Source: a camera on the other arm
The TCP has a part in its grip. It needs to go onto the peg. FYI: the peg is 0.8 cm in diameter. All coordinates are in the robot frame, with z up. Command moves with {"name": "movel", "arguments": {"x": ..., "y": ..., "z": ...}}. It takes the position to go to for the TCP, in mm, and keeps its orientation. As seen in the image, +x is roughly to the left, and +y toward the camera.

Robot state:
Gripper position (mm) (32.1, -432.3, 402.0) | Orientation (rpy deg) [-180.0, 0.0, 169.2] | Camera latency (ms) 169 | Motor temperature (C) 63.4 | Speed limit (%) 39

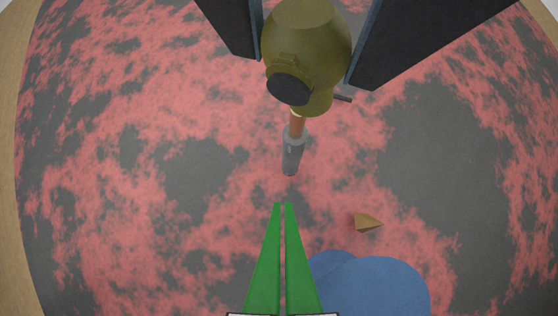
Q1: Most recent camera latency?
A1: 169 ms

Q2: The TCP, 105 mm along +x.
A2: {"name": "movel", "arguments": {"x": 137.1, "y": -432.3, "z": 402.0}}

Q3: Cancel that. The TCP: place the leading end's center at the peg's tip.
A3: {"name": "movel", "arguments": {"x": 34.4, "y": -443.3, "z": 372.0}}
